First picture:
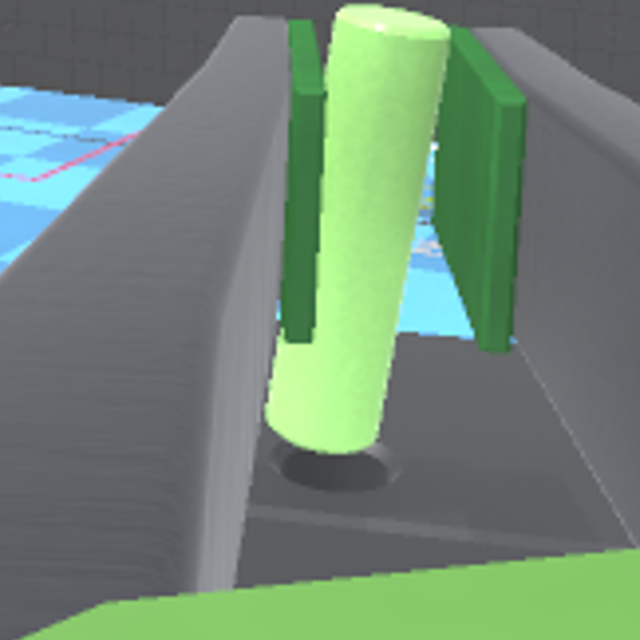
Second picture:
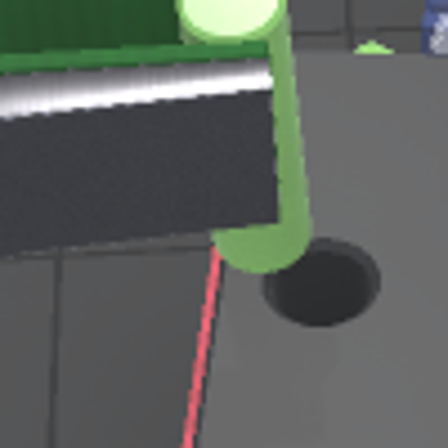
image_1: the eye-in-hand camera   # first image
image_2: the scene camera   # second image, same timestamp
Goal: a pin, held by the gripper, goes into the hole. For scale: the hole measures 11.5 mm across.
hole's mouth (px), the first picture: (335, 461)
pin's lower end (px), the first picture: (320, 429)
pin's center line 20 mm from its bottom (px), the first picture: (355, 235)
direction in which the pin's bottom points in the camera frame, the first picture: [-0.16, 0.98, 0.13]
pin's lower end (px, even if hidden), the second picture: (262, 235)
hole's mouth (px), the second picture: (321, 282)
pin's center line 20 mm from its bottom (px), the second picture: (248, 128)
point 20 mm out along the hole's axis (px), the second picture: (314, 161)
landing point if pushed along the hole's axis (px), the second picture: (265, 271)
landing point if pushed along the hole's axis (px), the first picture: (317, 488)
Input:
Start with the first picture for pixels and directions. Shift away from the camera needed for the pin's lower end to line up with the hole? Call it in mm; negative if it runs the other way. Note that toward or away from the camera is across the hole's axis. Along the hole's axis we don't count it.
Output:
6.5
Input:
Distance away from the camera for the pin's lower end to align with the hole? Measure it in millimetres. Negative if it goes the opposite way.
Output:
6.5
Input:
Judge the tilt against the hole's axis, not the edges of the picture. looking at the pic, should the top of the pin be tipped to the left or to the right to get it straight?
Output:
left
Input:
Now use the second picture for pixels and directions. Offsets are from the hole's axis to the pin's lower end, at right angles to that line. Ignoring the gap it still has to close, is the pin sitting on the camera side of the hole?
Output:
No
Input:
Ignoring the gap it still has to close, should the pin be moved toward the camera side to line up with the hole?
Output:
Yes
